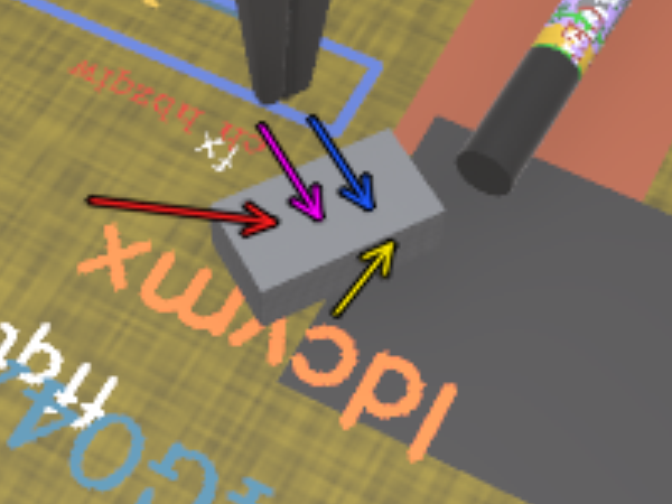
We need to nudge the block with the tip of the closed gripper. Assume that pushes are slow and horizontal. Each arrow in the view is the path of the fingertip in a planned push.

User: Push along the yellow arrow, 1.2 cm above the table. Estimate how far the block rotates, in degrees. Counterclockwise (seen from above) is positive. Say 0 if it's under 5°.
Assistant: 9
